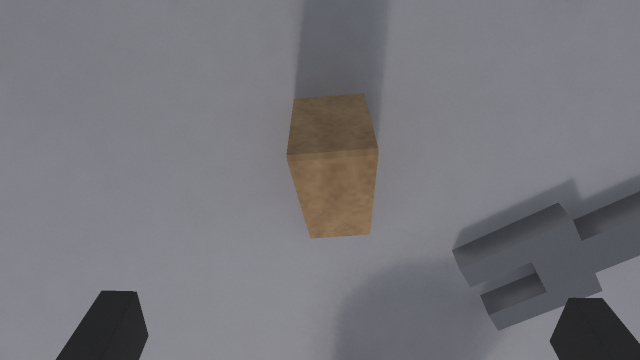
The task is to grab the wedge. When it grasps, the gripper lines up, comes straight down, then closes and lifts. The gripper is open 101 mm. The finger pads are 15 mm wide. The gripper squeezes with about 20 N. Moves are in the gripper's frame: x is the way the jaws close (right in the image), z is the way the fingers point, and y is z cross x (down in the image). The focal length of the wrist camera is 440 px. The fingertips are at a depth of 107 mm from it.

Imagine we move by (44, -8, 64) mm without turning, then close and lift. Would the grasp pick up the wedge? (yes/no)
no

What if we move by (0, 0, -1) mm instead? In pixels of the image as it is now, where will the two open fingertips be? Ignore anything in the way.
(141, 318) and (560, 324)

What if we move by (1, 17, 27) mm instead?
(187, 285) and (506, 289)

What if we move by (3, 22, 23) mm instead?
(189, 307) and (511, 312)

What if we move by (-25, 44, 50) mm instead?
(143, 292) and (402, 296)
